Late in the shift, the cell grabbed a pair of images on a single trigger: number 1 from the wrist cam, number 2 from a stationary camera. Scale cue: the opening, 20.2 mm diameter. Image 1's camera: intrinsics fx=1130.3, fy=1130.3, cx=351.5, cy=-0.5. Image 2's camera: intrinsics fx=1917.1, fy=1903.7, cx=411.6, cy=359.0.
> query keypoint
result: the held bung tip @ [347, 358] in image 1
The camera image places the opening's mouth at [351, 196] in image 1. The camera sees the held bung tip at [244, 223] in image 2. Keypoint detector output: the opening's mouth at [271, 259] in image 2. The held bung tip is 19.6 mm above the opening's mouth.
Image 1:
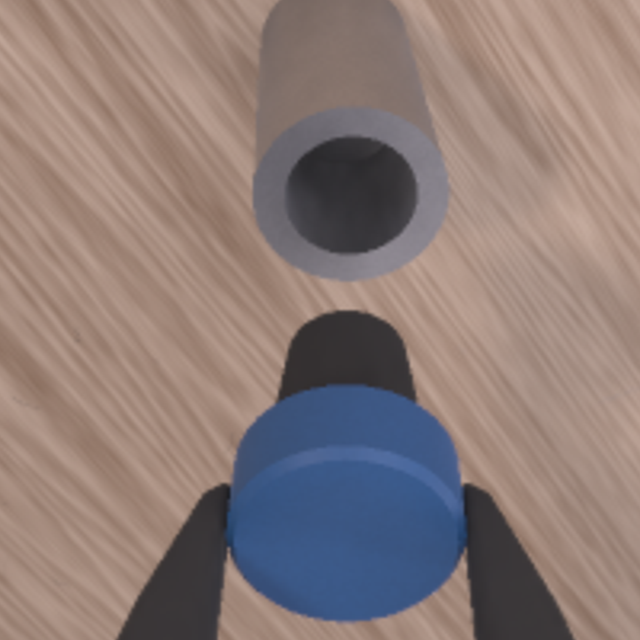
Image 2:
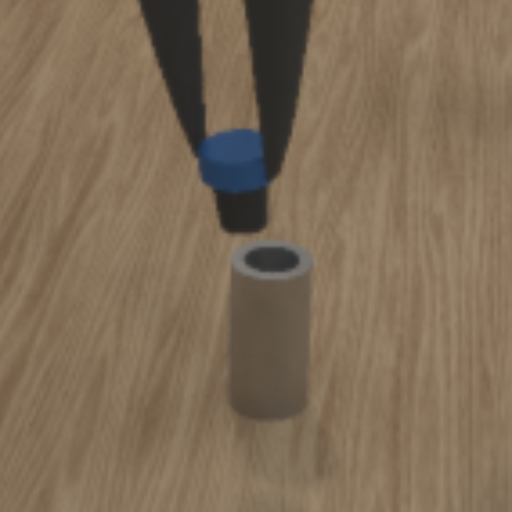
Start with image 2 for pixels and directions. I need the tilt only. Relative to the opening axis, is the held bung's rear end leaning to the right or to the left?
left
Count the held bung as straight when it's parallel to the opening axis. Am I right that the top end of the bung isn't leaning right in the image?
Yes
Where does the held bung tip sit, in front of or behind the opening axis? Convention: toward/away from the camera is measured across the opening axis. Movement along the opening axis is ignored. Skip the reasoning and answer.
in front
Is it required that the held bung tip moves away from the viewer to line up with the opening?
yes
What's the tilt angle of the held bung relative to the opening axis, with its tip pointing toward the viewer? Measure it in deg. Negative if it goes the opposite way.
-1
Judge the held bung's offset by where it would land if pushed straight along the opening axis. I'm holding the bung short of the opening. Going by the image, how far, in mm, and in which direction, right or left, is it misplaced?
10 mm, left
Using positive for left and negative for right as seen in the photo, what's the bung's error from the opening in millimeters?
+10 mm
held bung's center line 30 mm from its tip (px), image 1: [346, 540]
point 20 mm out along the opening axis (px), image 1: [359, 270]
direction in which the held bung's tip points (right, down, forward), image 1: [0.00, -0.40, 0.92]
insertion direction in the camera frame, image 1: [-0.06, -0.33, 0.94]
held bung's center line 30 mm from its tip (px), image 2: [237, 147]
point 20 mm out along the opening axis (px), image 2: [272, 210]
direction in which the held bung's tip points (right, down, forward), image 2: [0.03, 0.84, 0.54]
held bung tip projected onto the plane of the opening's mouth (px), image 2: [243, 272]
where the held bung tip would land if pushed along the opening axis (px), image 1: [340, 277]
